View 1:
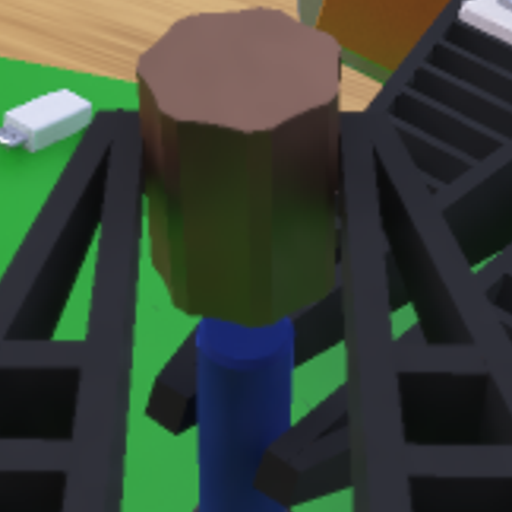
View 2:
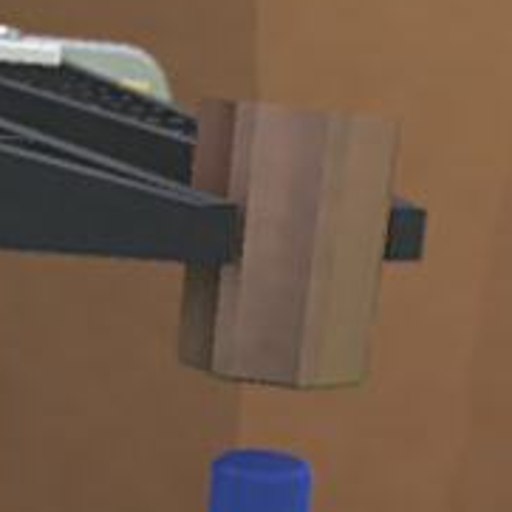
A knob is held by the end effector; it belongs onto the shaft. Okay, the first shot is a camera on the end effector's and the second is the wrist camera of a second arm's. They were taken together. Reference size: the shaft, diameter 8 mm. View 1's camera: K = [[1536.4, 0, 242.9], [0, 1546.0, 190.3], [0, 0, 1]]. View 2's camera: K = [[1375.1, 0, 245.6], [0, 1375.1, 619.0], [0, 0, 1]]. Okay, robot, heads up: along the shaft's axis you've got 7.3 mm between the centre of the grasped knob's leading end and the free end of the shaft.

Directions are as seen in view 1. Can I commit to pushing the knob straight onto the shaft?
Yes. It's lined up and straight, so slide it straight on.
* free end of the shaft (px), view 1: (245,328)
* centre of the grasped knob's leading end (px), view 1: (246,262)
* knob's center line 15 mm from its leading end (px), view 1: (242,110)
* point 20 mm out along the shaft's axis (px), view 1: (249,137)
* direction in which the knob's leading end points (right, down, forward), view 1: [0.02, 0.76, 0.65]
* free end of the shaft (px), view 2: (262,460)
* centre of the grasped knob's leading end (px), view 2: (271,369)
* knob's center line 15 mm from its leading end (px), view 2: (294,166)
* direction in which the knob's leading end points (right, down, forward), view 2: [-0.10, 0.93, 0.35]
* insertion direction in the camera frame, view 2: [-0.08, 0.93, 0.37]
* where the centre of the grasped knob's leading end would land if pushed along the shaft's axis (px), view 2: (263,460)
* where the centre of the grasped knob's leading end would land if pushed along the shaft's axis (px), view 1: (245,327)
